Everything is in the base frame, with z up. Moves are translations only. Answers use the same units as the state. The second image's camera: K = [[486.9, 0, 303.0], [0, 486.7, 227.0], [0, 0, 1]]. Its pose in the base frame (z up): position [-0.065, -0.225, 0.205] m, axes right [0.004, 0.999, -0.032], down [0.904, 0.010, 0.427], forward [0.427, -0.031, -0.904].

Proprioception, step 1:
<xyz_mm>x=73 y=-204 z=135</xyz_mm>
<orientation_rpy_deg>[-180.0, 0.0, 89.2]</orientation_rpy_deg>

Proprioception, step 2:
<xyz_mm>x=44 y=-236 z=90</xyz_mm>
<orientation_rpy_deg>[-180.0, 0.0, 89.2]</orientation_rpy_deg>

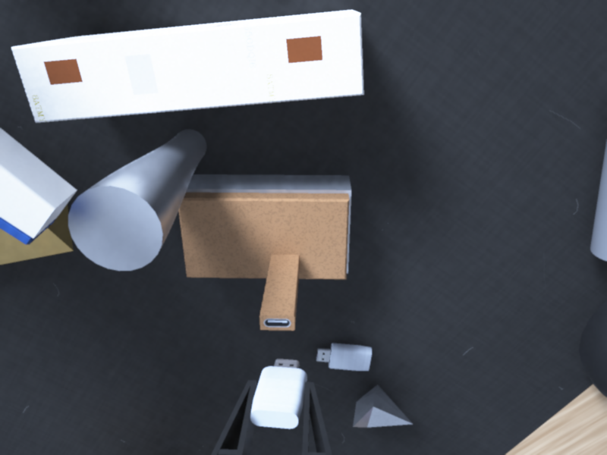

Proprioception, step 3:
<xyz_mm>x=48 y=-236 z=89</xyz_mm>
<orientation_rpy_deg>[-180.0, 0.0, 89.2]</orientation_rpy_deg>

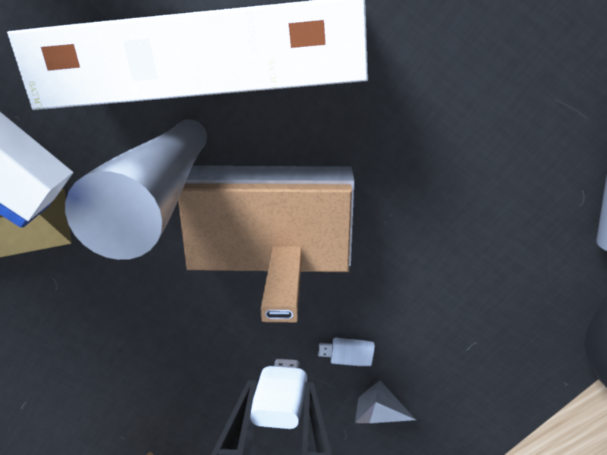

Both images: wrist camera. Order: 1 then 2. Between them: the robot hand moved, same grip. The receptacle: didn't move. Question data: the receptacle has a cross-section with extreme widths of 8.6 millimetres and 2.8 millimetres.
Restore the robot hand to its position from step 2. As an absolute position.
x=44 y=-236 z=90
